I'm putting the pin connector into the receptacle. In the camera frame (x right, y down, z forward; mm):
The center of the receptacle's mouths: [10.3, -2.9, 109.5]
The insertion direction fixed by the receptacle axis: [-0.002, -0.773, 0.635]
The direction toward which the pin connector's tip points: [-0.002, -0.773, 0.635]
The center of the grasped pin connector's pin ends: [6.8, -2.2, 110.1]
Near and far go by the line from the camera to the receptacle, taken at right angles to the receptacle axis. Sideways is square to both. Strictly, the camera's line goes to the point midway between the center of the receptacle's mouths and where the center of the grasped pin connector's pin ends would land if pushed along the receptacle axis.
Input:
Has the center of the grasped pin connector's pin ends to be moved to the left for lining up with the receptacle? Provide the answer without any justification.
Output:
no

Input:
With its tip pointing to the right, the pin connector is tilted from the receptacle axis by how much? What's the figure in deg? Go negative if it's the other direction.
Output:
0

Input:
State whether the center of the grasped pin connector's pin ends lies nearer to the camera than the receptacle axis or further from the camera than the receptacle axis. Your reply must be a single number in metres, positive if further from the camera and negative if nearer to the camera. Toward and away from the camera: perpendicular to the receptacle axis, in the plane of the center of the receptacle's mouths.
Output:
0.0005
